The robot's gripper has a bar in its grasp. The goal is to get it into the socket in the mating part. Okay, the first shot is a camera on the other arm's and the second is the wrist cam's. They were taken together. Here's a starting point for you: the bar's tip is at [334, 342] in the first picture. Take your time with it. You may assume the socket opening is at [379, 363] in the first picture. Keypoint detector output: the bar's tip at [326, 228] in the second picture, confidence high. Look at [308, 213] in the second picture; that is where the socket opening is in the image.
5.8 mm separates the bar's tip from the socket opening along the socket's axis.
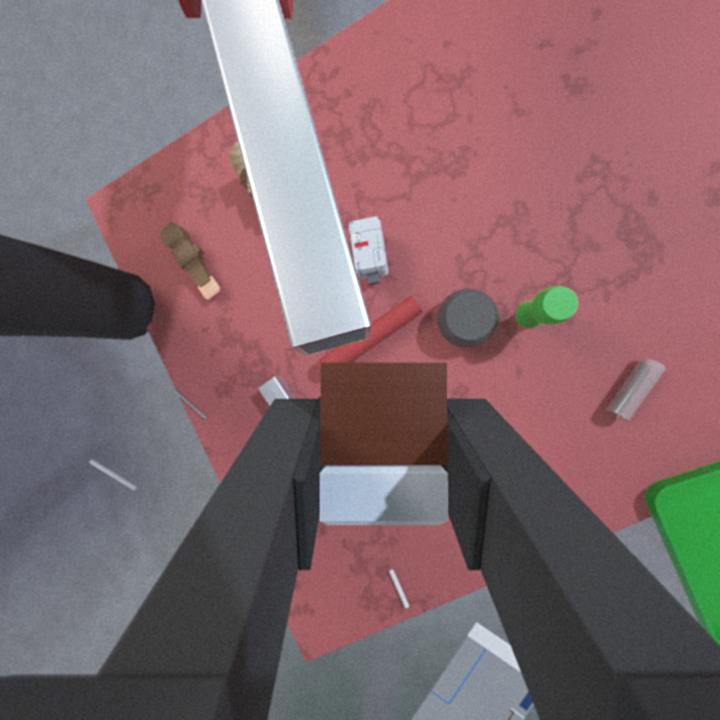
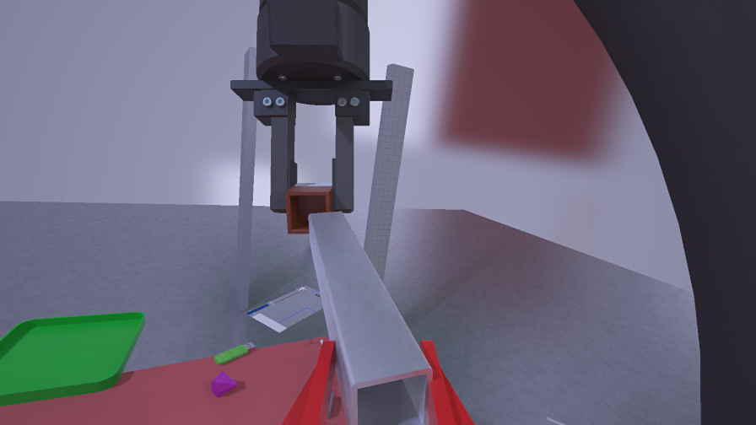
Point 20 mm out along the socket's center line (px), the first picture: [379, 281]
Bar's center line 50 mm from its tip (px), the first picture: [288, 171]
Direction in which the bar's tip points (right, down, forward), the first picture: [0.27, 0.96, -0.10]
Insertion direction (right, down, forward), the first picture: [0.00, 1.00, -0.03]
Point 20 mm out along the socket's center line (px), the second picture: [300, 222]
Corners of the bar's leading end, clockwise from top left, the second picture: [308, 213], [343, 211], [343, 242], [310, 246]
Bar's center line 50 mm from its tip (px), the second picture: [340, 267]
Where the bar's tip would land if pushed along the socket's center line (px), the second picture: [328, 225]
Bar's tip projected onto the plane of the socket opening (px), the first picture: [334, 364]
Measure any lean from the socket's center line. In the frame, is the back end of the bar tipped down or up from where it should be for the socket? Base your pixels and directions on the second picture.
down
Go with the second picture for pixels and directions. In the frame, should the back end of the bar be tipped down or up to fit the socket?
up
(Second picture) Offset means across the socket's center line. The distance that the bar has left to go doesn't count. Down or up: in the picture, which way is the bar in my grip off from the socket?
down
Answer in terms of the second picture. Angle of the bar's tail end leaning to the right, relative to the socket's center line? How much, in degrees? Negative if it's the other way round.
16
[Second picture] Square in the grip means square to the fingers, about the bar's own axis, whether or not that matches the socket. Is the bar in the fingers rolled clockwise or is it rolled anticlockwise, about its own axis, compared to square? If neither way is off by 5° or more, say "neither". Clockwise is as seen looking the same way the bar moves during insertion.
neither
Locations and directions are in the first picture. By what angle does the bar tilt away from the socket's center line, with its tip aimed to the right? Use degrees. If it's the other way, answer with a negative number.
15
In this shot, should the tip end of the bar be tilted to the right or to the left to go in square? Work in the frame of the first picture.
It should be tilted to the left.
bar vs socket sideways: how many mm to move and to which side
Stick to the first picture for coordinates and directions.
11.5 mm, right
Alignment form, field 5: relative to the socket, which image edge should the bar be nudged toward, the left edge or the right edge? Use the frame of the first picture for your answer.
Right edge
